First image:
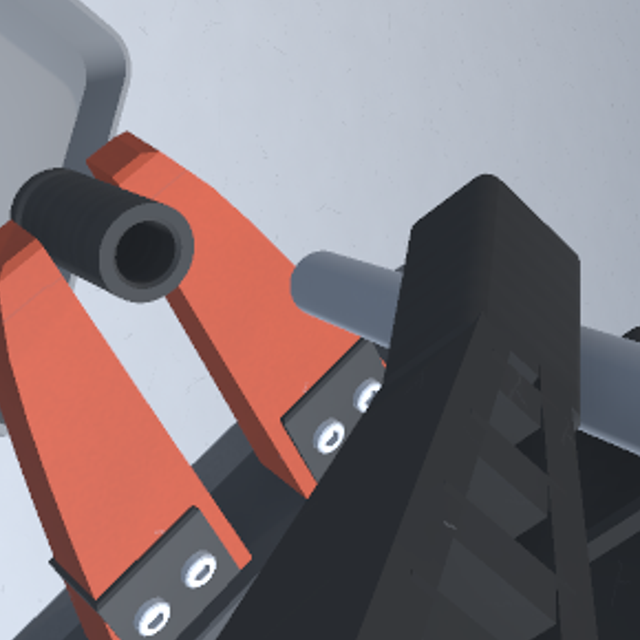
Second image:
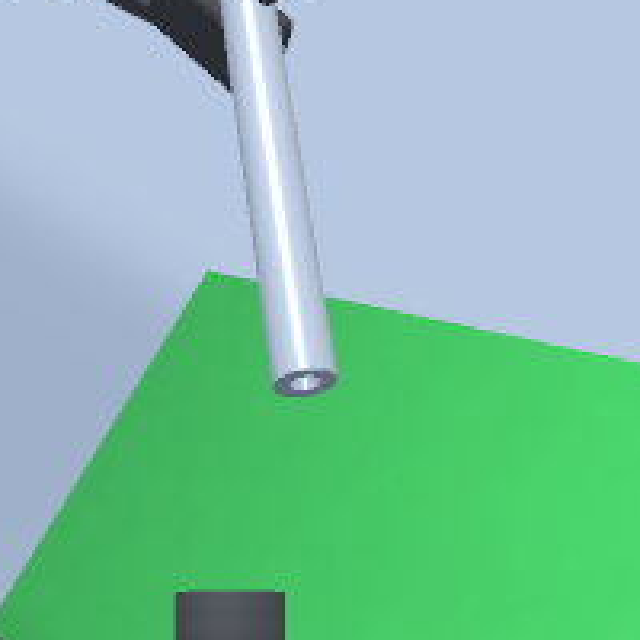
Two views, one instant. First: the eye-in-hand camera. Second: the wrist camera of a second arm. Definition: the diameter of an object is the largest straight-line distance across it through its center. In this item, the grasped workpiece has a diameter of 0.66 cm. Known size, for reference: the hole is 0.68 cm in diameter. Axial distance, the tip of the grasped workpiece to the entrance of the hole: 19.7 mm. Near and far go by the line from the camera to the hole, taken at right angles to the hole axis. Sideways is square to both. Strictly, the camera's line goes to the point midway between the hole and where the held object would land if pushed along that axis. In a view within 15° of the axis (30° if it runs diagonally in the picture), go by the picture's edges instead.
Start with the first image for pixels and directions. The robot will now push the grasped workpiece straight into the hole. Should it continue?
No. Tilt the grasped workpiece's tail end 13° away from the viewer, pivoting on its tip. Shift the grasped workpiece 0.004 m toward the bottom of the picture and 0.009 m toward the viewer. Then push it straight in.
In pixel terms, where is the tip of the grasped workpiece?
(321, 283)
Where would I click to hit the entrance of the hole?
(147, 252)
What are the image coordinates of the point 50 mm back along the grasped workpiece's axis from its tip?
(553, 366)
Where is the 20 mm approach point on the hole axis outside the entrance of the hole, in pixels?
(235, 291)
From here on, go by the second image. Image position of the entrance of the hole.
(229, 592)
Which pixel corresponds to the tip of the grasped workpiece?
(305, 383)
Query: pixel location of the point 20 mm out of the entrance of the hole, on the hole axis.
(229, 393)
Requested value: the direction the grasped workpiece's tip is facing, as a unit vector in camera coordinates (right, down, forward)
[0.10, 0.87, -0.49]
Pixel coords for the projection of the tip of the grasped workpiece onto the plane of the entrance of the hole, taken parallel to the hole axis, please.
(309, 589)
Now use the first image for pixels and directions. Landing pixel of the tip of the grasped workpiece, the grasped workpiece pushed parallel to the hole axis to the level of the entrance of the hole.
(229, 247)
